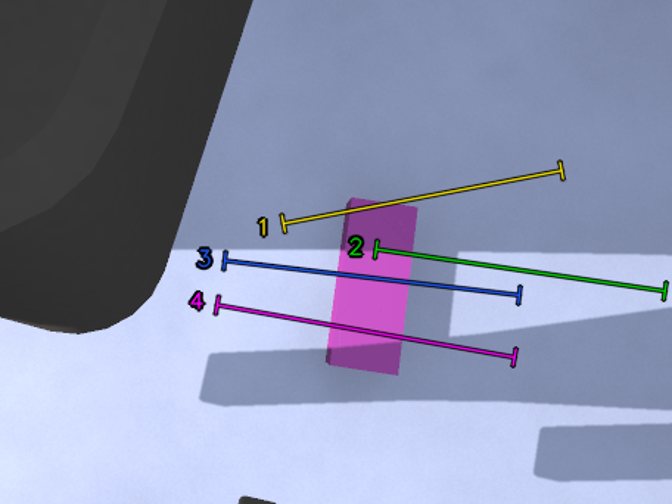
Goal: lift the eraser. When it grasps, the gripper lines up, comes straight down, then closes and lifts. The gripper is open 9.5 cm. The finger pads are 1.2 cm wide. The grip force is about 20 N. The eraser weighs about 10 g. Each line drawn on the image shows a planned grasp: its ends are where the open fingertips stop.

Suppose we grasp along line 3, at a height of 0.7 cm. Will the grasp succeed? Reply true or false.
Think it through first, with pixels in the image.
Open fingertips: (224, 260) and (519, 295)
Way in: clear.
The fingers overlap it by 0.4 cm from their tips.
Width at the pads: 2.1 cm
Once gripped, the pads press on it head-on.
Weight: about 10 g
Center of mass: (370, 285), 0.2 cm horizontally from the middle of where it's gripped
The pads can hold that.
Answer: true
